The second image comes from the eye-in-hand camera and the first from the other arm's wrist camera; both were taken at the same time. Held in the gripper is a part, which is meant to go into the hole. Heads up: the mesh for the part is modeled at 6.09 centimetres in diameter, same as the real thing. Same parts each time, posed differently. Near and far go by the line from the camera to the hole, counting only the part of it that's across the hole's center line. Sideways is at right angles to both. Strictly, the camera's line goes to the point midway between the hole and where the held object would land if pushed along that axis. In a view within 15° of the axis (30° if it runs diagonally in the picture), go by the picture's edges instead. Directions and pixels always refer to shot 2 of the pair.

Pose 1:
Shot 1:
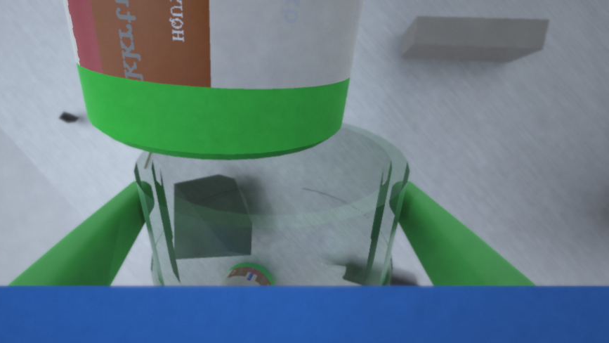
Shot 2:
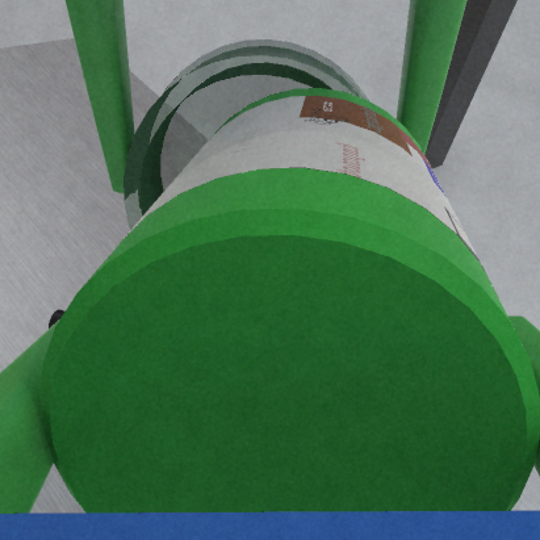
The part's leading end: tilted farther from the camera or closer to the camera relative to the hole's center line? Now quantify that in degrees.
0 degrees
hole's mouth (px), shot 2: (261, 206)
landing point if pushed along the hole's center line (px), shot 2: (310, 208)

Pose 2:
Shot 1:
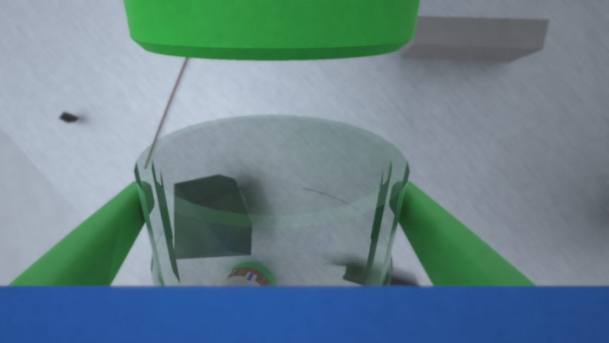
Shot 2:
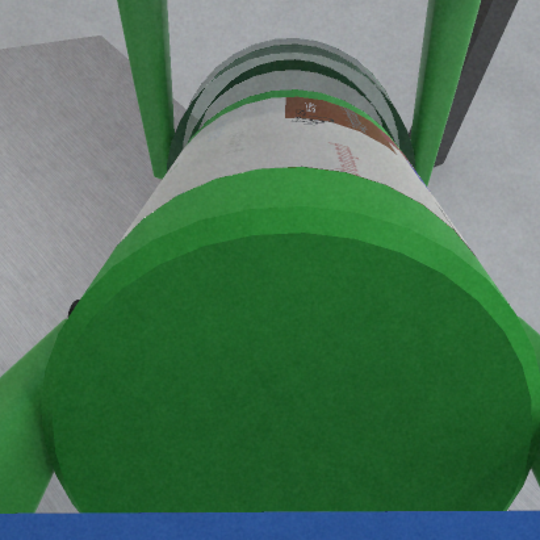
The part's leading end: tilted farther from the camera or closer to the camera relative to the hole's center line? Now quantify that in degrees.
0 degrees
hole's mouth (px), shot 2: (291, 190)
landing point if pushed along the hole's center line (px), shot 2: (291, 190)

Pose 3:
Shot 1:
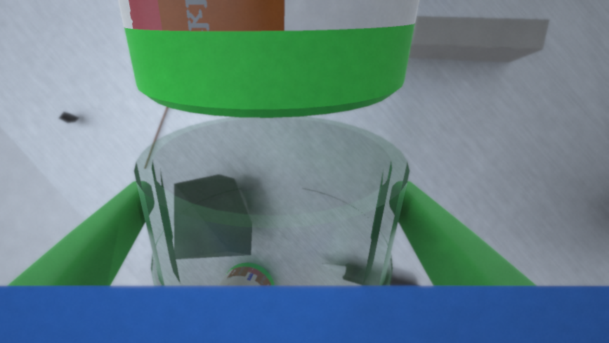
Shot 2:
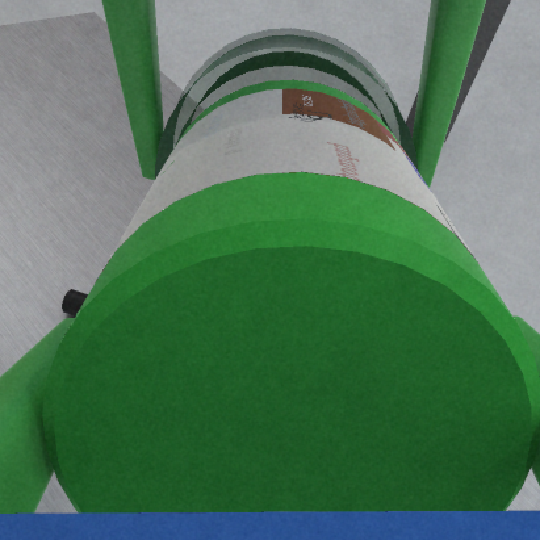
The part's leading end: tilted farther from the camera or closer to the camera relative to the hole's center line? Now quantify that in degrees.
0 degrees
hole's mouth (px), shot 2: (286, 192)
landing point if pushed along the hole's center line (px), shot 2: (288, 189)

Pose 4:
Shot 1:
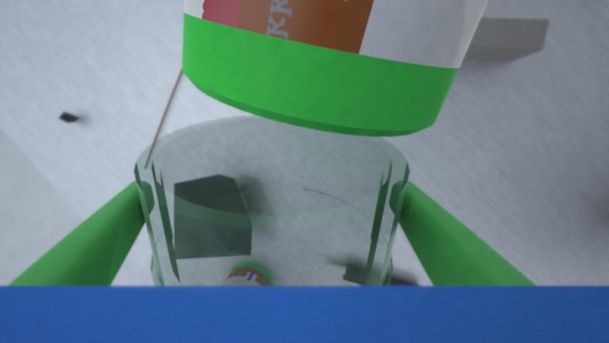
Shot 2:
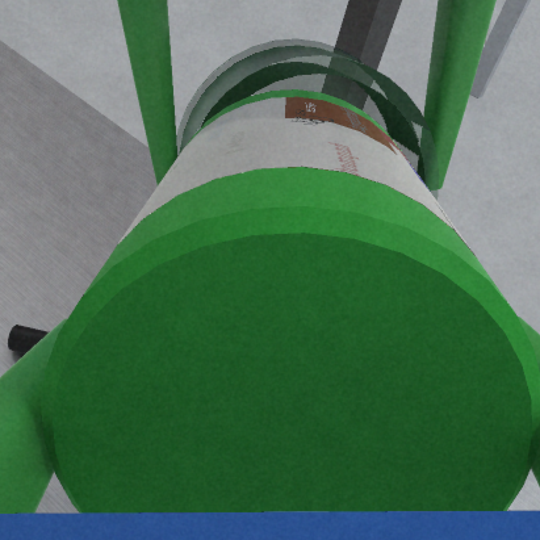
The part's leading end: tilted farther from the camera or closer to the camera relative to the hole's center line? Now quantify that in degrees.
5 degrees farther
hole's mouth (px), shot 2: (313, 200)
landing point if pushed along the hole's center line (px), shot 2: (281, 202)

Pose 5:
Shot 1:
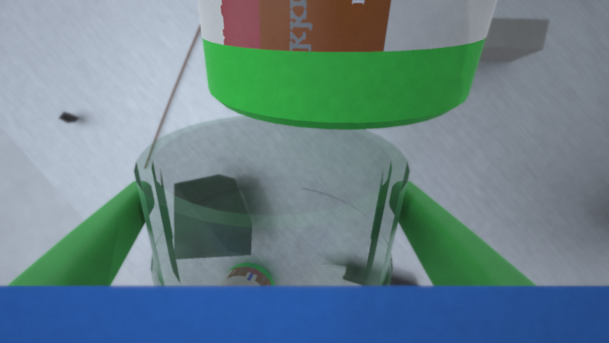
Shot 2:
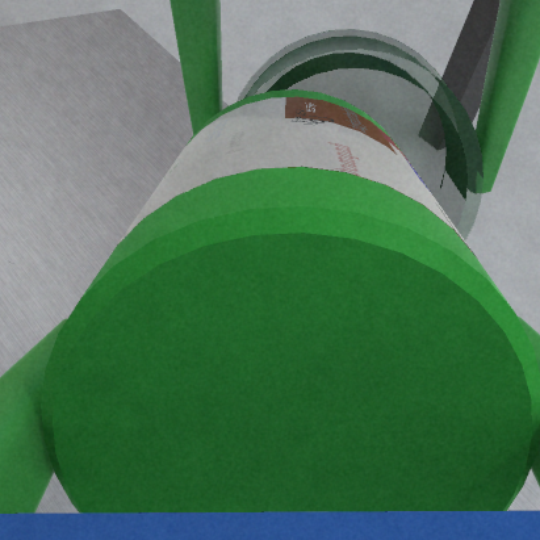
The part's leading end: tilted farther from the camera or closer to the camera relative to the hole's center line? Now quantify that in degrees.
2 degrees farther
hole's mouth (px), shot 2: (348, 196)
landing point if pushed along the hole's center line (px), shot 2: (292, 199)

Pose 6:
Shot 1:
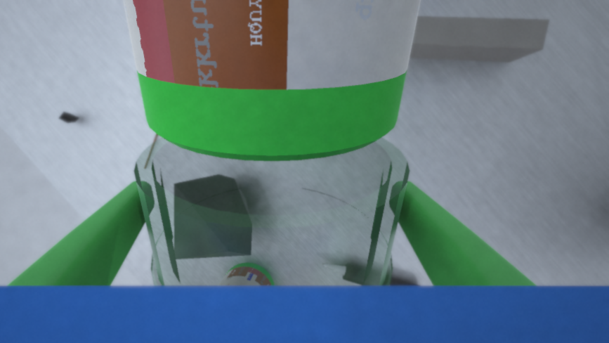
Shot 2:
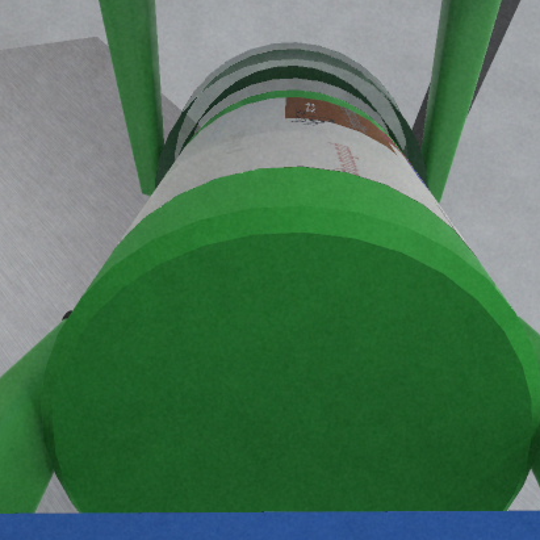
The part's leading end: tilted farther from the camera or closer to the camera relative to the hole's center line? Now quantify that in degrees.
0 degrees
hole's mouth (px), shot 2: (291, 209)
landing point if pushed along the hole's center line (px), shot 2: (291, 209)
